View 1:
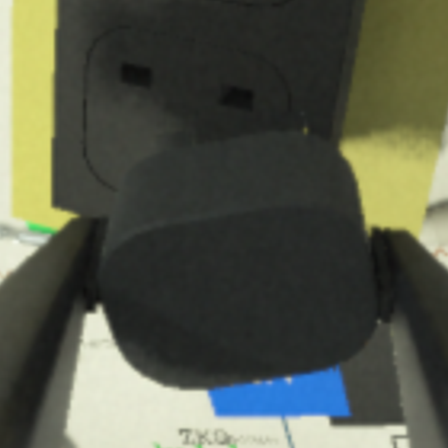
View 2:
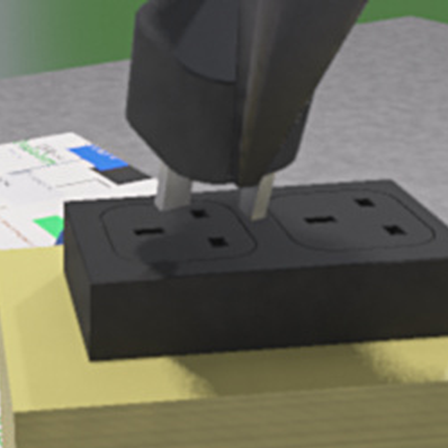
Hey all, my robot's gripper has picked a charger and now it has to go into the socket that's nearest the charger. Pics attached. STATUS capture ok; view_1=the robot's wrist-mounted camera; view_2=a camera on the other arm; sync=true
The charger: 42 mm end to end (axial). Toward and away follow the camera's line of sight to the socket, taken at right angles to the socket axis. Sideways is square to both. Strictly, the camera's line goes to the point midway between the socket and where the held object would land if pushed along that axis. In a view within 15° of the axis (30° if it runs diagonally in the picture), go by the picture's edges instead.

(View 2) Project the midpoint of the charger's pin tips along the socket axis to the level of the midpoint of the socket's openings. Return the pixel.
x=192, y=252

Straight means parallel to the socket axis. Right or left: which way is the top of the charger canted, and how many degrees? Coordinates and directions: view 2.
Right, 5 degrees

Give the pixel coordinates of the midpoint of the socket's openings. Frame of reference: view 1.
x=181, y=127

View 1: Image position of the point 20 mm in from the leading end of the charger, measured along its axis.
x=240, y=228

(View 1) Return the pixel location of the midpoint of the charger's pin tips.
x=241, y=173

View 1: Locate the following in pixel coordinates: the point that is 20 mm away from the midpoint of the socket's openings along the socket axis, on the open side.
x=148, y=171

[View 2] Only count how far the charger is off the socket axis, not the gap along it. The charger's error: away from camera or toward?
Toward the camera.

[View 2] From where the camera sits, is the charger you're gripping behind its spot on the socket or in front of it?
In front

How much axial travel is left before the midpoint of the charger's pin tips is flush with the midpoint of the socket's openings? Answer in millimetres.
14.4 mm

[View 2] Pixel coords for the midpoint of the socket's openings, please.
x=175, y=229

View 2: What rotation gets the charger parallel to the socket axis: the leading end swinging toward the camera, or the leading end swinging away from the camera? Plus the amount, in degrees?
14° toward

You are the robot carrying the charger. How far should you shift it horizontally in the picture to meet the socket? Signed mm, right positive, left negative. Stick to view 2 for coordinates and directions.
-5.1 mm

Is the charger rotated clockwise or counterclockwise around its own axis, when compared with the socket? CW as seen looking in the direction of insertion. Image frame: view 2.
Counterclockwise

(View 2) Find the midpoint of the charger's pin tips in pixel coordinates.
x=197, y=198

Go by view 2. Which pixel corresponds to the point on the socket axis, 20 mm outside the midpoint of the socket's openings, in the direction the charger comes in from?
x=181, y=157

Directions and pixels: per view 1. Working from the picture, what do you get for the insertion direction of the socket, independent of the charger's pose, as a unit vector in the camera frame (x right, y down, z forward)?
[0.17, -0.42, 0.89]

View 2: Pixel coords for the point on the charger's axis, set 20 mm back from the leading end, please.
x=210, y=125

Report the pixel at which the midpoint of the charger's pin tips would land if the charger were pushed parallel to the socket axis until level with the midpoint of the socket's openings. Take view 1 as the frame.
x=259, y=141
